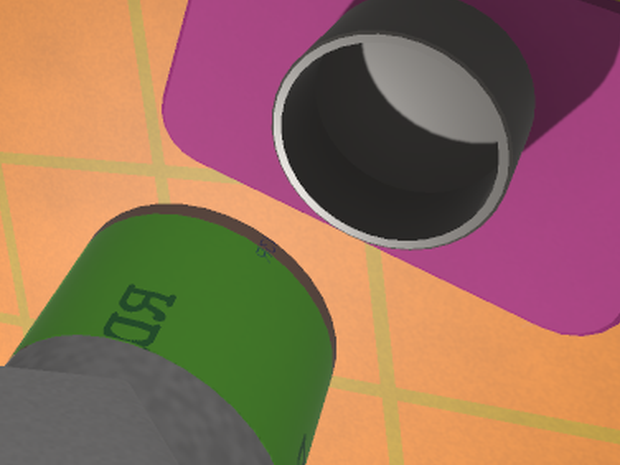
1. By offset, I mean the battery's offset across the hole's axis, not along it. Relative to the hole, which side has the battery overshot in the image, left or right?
Left
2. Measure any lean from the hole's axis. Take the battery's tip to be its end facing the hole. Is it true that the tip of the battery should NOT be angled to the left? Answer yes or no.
yes
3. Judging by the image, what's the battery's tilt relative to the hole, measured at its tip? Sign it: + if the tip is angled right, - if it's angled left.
-6°
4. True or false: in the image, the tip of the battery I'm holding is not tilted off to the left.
False
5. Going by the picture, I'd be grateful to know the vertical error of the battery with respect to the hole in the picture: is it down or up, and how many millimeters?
Down, 2.2 mm
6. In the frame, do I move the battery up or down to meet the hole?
up
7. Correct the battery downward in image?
No
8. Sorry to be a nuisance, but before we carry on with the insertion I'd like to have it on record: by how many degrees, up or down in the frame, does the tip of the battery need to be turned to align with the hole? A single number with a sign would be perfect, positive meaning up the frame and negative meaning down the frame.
-7°
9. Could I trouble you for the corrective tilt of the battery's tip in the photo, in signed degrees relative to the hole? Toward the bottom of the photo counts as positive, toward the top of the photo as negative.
+7°
